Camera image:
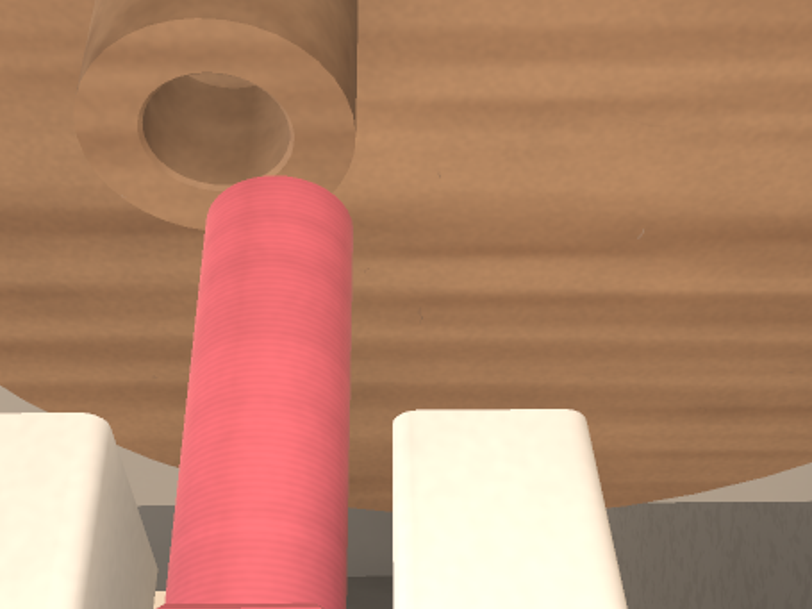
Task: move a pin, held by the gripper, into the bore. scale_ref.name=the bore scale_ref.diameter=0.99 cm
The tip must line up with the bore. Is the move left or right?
Left

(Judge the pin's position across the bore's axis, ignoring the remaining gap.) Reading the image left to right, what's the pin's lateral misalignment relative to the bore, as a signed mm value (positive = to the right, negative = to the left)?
+4.6 mm

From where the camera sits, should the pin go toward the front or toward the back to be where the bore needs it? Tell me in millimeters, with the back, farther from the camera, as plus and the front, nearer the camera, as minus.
+2.3 mm

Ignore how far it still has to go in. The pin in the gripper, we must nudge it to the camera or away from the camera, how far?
Away from the camera, 2.3 mm.

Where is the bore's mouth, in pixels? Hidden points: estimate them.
(216, 134)

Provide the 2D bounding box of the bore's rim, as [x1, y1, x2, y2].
[142, 76, 289, 187]

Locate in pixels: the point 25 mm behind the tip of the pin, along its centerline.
(258, 576)

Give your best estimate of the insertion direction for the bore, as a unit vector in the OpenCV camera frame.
[0.00, -0.82, 0.57]

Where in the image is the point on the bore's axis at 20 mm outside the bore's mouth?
(190, 372)

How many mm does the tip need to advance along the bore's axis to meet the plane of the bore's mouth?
9.1 mm

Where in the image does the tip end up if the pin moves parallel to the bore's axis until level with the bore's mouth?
(286, 116)

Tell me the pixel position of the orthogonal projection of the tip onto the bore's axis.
(205, 234)

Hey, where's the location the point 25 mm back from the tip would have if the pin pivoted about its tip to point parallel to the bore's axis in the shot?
(258, 575)

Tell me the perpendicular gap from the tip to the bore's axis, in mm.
5.1 mm
